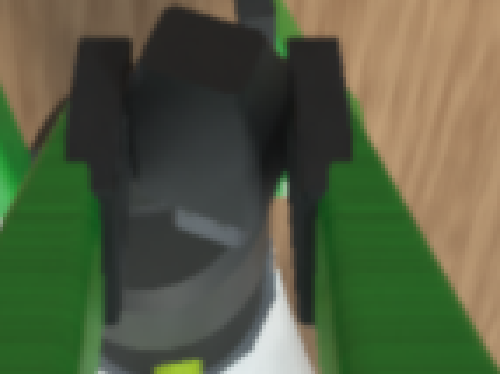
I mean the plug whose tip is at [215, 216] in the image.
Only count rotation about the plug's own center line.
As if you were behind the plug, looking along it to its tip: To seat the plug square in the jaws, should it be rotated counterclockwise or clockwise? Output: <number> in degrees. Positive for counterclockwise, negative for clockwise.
+21.4
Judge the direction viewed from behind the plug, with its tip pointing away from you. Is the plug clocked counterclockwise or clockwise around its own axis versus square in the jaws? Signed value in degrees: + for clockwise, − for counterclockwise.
+21.4
